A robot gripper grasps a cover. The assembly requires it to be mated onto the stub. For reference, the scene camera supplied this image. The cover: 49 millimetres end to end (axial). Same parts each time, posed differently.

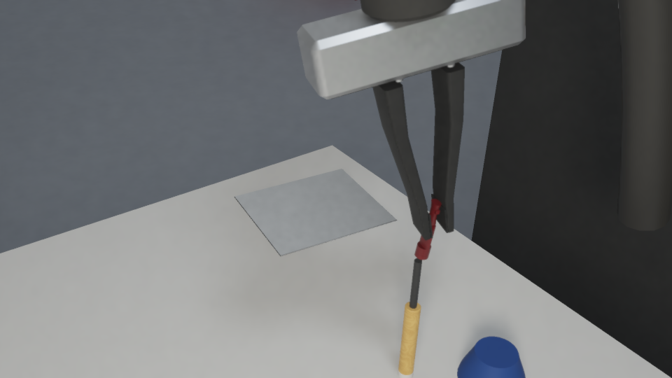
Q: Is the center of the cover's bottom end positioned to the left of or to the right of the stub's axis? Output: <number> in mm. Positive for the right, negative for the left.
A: 2
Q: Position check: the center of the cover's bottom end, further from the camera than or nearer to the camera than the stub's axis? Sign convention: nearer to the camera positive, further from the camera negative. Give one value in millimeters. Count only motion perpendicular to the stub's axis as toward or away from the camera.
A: 0
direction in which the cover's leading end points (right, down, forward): [-0.15, 0.83, 0.54]

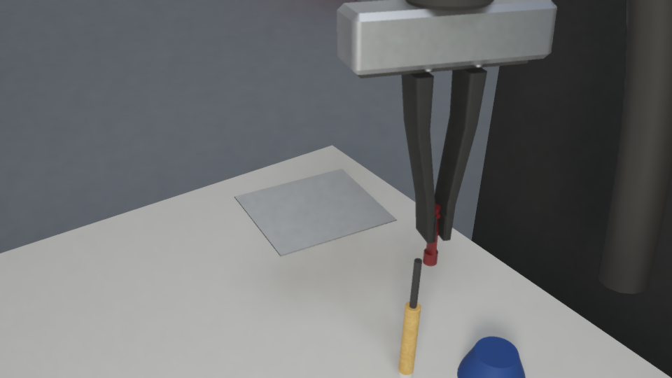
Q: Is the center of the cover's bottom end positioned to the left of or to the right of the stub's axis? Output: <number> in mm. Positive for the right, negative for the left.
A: 9
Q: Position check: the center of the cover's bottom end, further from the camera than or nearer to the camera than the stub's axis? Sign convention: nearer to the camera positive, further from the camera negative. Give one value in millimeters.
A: 1
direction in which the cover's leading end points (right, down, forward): [-0.02, 0.87, 0.50]

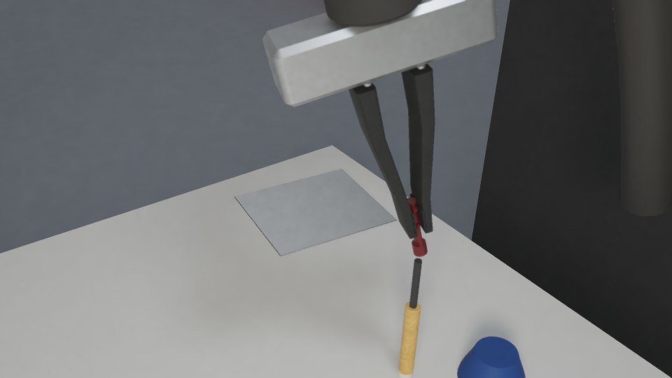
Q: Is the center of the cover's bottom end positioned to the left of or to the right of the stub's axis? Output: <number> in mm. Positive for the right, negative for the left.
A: 1
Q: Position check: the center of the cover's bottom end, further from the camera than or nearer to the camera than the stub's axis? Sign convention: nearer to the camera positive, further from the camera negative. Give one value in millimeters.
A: 3
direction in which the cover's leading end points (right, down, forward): [0.20, 0.79, 0.57]

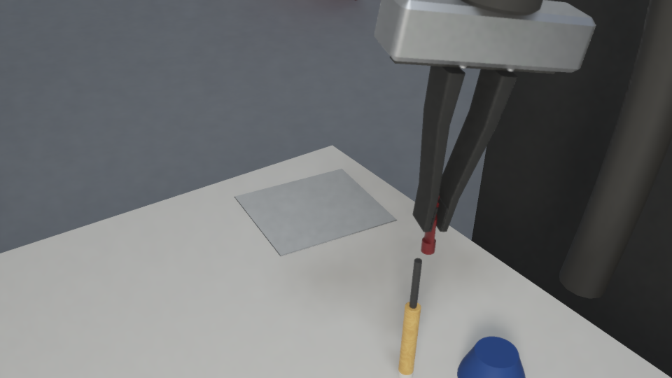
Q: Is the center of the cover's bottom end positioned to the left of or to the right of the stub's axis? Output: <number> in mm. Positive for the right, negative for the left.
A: 6
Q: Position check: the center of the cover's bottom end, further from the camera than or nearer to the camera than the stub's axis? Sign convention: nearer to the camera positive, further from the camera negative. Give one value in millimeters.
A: -10
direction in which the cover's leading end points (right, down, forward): [-0.04, 0.87, 0.49]

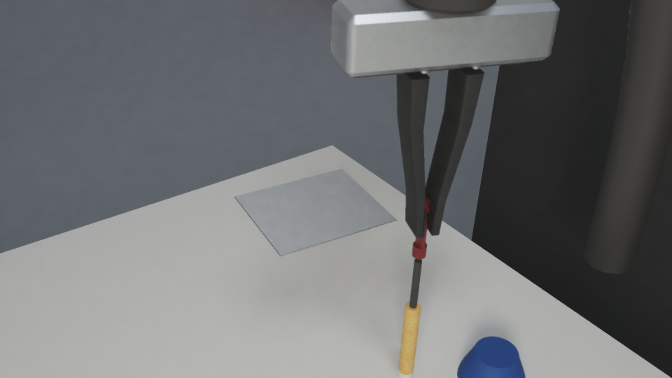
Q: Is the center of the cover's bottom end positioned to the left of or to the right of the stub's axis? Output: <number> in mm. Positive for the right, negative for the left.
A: 0
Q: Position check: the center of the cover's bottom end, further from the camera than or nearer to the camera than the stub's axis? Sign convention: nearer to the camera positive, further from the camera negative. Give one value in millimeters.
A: 0
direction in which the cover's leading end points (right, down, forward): [-0.03, 0.85, 0.53]

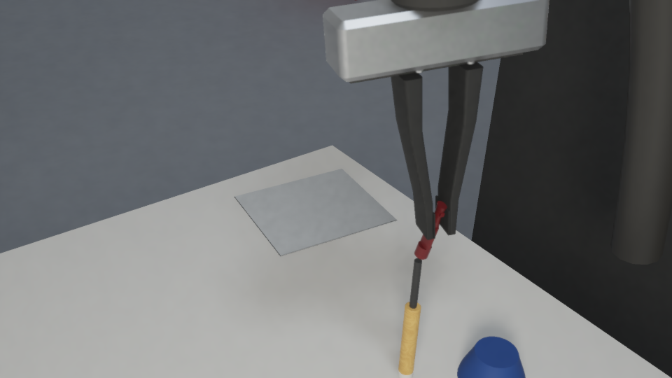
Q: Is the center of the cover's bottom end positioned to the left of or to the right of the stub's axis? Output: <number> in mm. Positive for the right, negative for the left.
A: 1
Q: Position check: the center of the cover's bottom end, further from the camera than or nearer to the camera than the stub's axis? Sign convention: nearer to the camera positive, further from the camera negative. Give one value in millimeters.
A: 0
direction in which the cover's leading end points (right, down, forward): [-0.24, 0.78, 0.58]

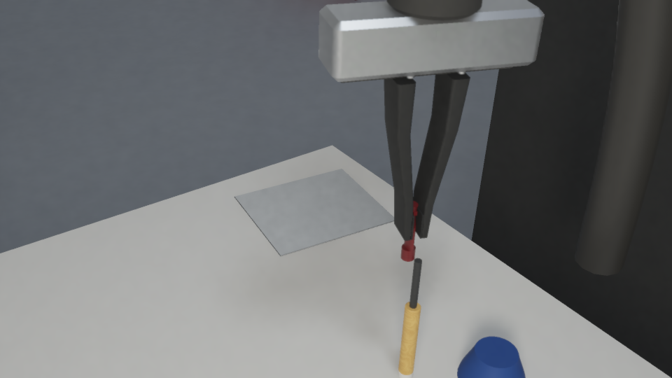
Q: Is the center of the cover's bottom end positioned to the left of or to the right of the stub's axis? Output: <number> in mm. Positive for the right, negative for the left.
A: -8
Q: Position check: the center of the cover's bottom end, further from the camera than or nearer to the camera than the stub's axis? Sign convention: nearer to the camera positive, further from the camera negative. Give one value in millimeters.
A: -2
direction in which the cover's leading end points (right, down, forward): [-0.03, 0.85, 0.53]
